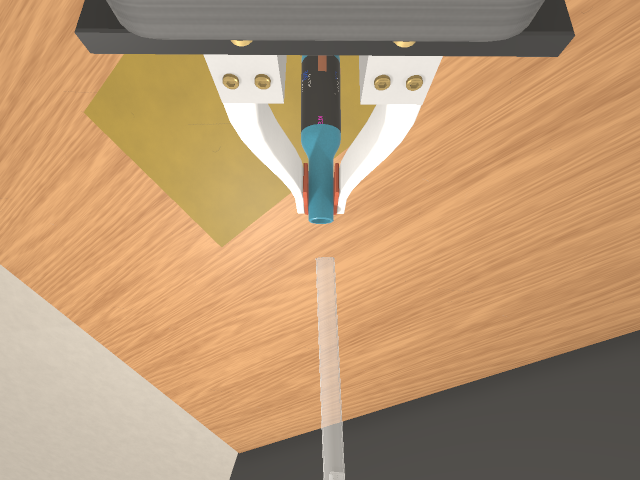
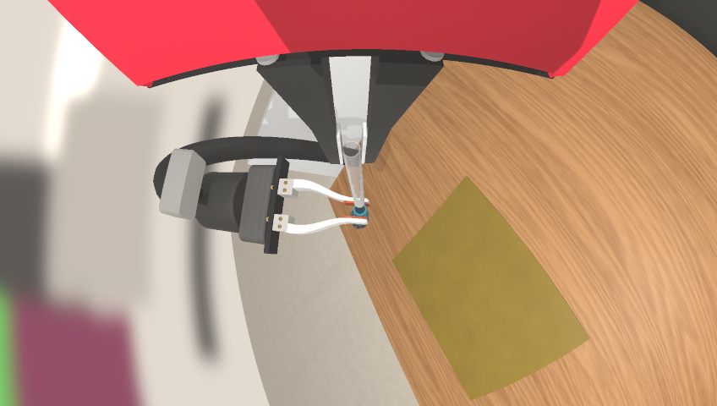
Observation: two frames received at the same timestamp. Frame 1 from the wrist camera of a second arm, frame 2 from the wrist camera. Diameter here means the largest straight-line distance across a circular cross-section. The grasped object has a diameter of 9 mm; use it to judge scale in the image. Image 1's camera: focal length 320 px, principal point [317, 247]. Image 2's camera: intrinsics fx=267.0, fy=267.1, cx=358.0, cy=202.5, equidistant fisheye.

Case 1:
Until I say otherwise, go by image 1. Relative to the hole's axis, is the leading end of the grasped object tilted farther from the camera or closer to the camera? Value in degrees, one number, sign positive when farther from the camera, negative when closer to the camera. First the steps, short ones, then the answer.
Leading end at [325, 258]
50 mm back along its center line: [329, 368]
If it were straight, that would be at [325, 367]
The difference has a component of 1.1 px closer to the camera
At about 0.49 px/mm, that's 1.1 / 0.49 = 2.2 mm
Its back end leans asin(2.2 / 50) = 3° that way, so its leading end points farther from the camera
Final answer: 3

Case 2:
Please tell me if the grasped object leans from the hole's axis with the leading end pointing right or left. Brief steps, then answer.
Leading end at [325, 258]
50 mm back along its center line: [329, 368]
If it were straight, that would be at [325, 367]
The difference has a component of 4.1 px right
At about 2.22 px/mm, that's 4.1 / 2.22 = 1.8 mm
Its back end leans asin(1.8 / 50) = 2° that way, so its leading end points left
Final answer: left
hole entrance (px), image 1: [321, 221]
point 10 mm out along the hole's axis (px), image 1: [321, 241]
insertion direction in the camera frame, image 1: [0.00, -0.99, 0.15]
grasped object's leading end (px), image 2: [359, 202]
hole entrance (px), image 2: [360, 208]
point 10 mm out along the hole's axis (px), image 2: [360, 206]
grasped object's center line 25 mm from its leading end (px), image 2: [358, 195]
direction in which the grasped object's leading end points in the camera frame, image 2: [0.04, 0.24, 0.97]
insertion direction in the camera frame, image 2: [0.00, 0.20, 0.98]
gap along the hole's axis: 18.4 mm
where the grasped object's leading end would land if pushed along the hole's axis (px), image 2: [359, 206]
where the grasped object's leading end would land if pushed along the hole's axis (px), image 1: [324, 220]
